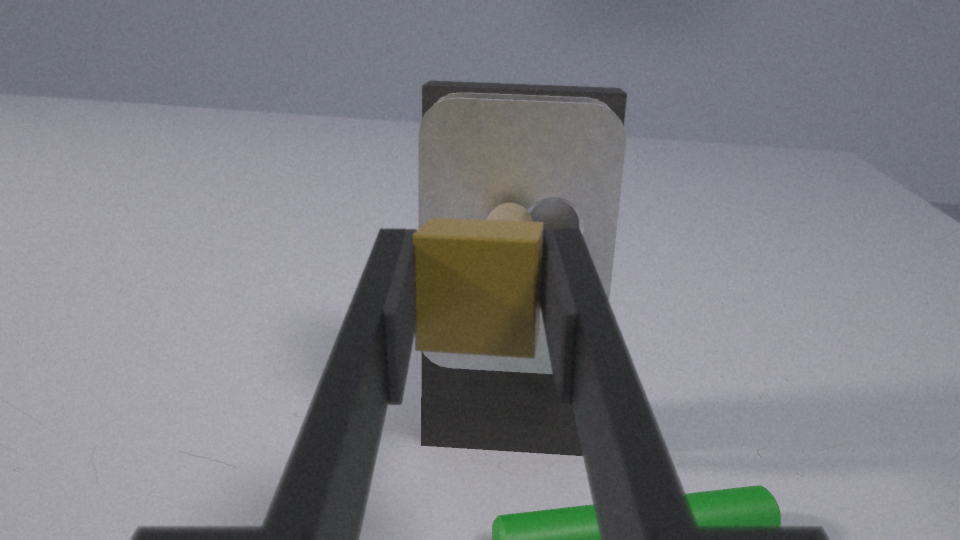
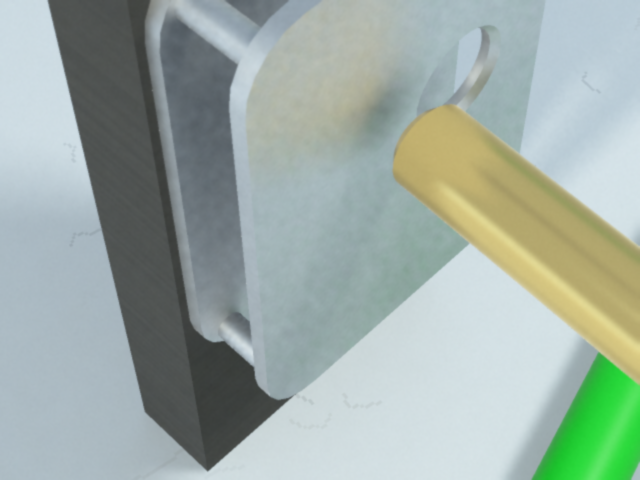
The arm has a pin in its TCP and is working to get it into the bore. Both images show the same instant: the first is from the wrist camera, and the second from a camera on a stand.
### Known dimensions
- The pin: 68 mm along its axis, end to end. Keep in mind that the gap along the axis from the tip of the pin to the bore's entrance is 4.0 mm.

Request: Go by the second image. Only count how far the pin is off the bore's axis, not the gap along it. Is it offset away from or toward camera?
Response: Toward
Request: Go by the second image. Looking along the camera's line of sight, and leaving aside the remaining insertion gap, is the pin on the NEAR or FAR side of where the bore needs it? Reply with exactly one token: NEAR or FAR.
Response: NEAR
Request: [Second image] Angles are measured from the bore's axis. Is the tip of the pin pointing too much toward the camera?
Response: No
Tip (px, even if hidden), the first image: (510, 224)
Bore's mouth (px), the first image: (552, 226)
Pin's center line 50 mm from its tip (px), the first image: (487, 271)
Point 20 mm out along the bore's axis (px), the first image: (555, 248)
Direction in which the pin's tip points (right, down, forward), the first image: [0.15, -0.27, 0.95]
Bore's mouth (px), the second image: (459, 80)
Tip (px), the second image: (420, 139)
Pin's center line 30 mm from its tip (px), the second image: (583, 269)
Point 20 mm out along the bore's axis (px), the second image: (569, 158)
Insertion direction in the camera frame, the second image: [-0.71, -0.58, 0.41]
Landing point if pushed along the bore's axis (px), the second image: (399, 123)
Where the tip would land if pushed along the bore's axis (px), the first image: (510, 220)
